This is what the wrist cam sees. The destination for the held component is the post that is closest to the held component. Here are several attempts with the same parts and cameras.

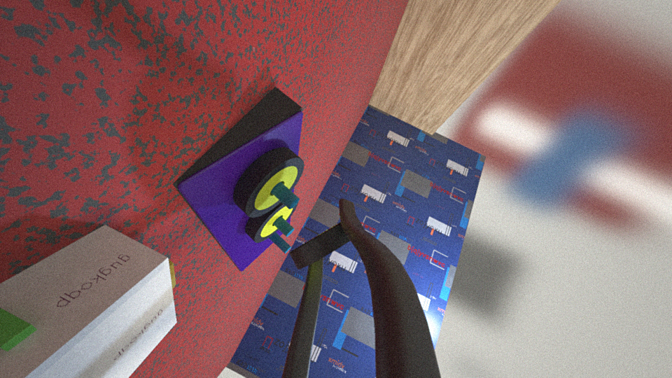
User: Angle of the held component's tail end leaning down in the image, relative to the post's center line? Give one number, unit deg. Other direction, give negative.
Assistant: 18
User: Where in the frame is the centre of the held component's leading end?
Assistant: (322, 232)
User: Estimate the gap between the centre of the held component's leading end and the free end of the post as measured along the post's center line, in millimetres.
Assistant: 25 mm

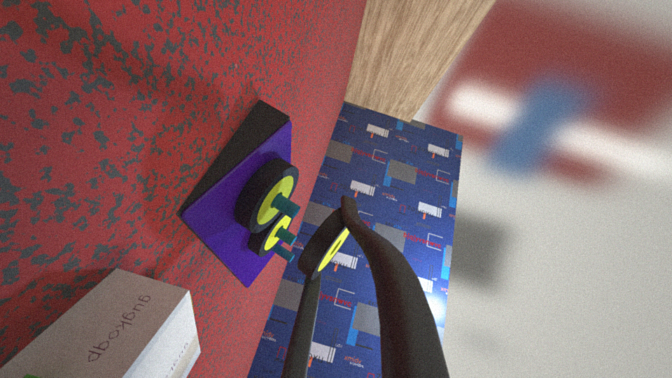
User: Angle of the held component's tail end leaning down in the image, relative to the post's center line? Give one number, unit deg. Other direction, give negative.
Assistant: 4
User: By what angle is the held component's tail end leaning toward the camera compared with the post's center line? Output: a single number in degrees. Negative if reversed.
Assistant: 7
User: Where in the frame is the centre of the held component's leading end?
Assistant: (321, 236)
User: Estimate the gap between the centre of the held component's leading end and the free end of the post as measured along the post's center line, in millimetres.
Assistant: 21 mm

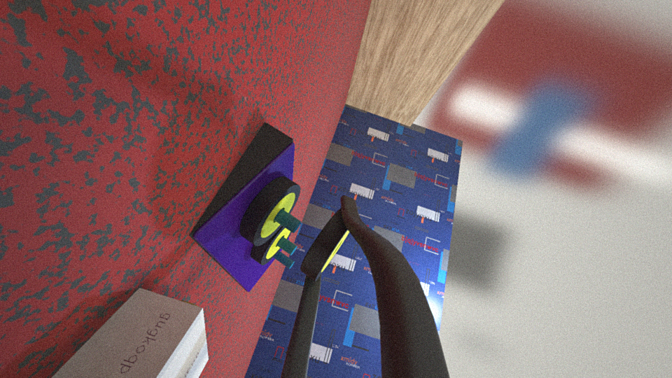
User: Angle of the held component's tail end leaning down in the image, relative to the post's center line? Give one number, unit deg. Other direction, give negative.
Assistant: 1
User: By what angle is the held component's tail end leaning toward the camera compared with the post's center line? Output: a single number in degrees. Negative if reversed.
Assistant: 4
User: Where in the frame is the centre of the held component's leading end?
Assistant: (323, 237)
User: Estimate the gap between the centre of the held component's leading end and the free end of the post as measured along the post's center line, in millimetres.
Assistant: 19 mm

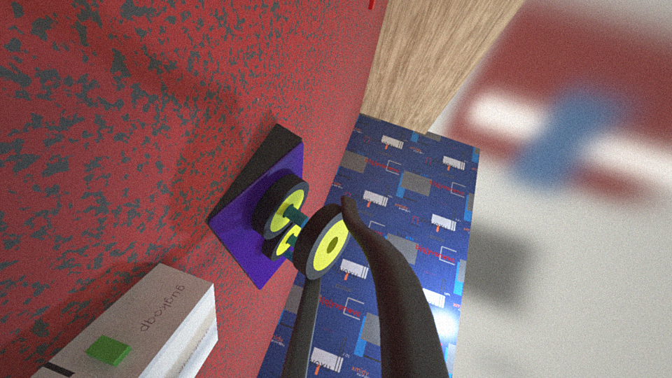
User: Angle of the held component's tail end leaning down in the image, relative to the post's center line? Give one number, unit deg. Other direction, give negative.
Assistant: -3
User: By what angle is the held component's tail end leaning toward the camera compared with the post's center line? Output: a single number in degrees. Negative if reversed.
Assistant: 16
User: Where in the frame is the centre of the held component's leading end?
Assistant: (318, 236)
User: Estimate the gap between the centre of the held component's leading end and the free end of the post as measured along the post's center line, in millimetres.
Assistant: 15 mm

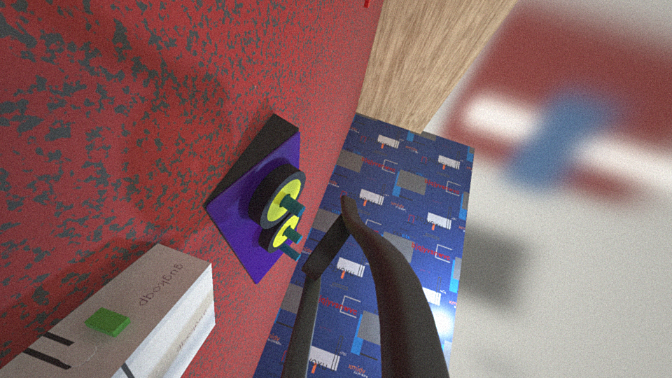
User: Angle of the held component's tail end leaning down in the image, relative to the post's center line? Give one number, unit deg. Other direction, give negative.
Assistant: 2
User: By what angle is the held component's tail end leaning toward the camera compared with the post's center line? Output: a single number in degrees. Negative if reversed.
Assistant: -5
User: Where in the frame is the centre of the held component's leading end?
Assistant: (324, 237)
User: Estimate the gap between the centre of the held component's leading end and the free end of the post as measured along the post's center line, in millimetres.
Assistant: 25 mm

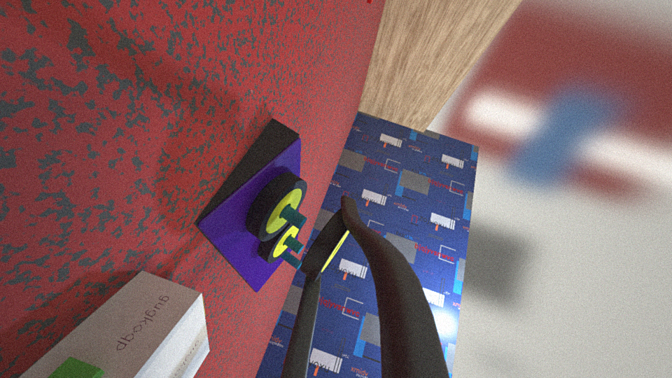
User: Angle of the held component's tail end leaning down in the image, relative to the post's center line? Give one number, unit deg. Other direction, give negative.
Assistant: 0
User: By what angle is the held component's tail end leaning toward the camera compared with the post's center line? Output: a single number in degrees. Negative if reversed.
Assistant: 0
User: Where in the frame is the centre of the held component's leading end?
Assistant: (323, 237)
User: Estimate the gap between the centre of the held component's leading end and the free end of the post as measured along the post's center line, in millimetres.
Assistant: 17 mm
